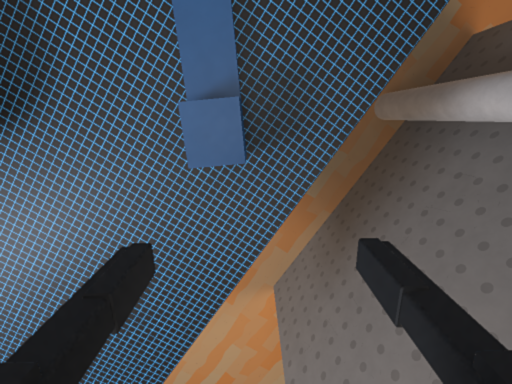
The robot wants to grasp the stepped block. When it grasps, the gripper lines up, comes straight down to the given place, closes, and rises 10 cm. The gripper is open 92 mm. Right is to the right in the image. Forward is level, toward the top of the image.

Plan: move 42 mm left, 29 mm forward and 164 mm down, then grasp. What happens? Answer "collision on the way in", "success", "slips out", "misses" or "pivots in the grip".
success
